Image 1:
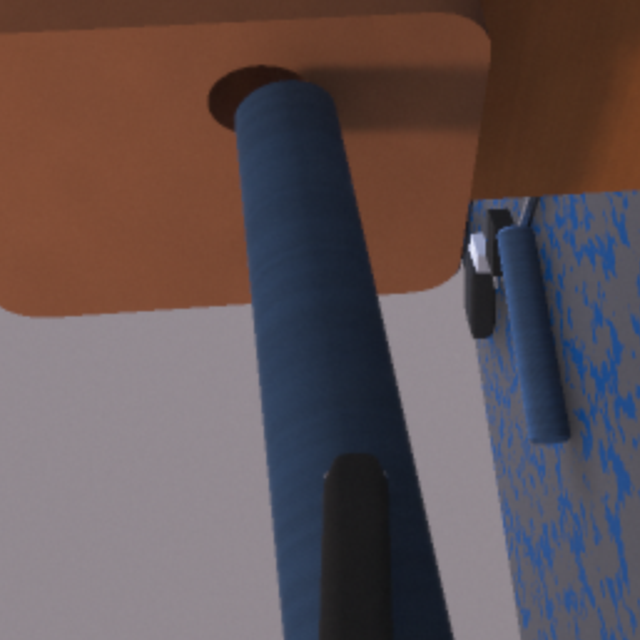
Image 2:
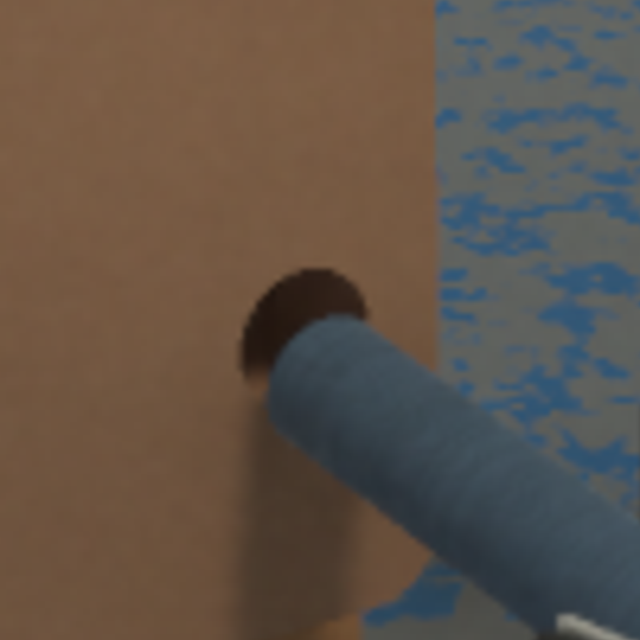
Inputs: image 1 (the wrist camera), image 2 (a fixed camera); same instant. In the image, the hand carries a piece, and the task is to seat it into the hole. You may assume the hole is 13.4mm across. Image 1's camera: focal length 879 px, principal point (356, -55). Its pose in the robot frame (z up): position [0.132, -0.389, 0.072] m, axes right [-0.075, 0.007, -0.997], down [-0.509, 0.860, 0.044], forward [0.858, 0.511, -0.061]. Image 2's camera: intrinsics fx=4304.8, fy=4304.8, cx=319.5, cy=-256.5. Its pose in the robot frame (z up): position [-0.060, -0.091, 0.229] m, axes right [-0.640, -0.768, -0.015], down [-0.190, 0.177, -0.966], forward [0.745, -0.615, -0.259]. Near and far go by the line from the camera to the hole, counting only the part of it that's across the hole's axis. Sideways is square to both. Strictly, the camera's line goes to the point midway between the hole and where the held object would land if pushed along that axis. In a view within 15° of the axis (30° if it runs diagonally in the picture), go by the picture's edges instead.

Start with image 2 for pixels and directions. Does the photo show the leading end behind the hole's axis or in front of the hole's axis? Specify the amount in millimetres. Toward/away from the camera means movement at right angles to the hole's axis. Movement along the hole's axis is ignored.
behind, 2.0 mm
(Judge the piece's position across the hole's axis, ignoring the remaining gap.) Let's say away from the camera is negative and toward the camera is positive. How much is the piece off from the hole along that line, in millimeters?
-2.0 mm
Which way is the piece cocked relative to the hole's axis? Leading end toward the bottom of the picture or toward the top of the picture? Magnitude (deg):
up, 2 deg
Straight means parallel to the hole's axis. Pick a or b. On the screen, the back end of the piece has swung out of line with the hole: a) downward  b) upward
a
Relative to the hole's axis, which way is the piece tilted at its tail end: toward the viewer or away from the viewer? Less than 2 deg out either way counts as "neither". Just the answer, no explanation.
away
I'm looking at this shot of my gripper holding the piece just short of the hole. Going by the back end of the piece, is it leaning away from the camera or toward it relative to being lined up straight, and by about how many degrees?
Away from the camera, 7°
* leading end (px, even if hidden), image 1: (284, 109)
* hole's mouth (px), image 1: (262, 102)
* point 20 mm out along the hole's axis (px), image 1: (260, 247)
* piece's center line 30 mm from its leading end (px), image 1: (320, 338)
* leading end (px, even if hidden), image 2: (316, 374)
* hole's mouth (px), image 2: (304, 339)
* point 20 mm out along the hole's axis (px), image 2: (424, 417)
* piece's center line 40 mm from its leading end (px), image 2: (590, 578)
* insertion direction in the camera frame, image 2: [-0.51, -0.21, 0.83]
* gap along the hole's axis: 1.5 mm
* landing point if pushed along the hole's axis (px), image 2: (307, 368)
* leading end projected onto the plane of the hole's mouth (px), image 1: (284, 99)
